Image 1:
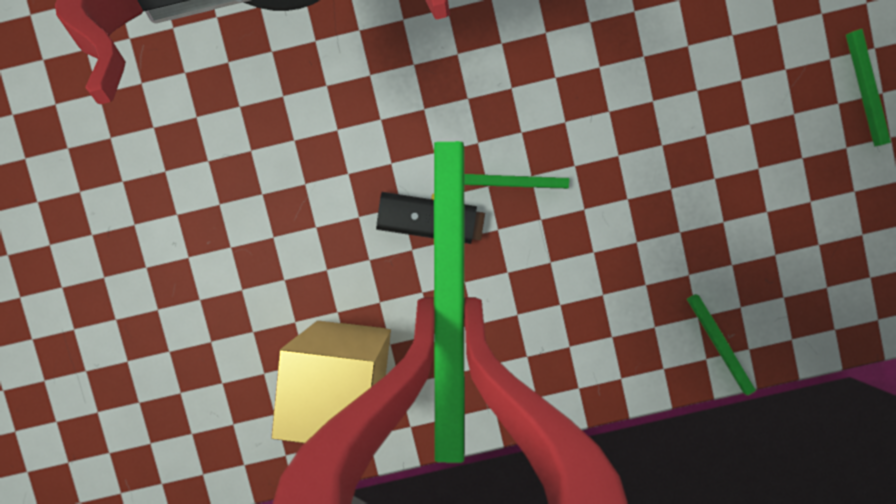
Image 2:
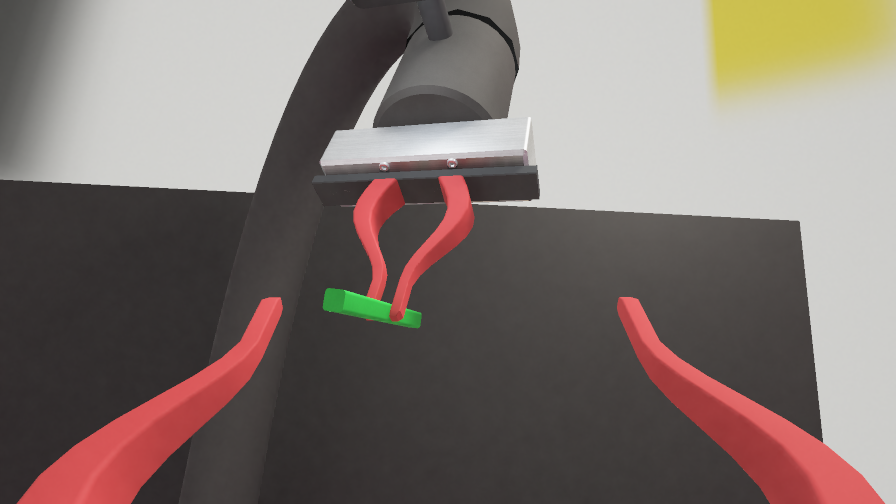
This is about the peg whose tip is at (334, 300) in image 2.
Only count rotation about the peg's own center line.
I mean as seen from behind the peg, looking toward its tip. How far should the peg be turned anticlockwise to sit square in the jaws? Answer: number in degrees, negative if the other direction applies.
-5

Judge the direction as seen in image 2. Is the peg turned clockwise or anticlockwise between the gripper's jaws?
clockwise

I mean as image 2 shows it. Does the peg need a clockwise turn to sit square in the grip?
no

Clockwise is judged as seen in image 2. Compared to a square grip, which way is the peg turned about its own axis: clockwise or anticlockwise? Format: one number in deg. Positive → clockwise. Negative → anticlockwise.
5
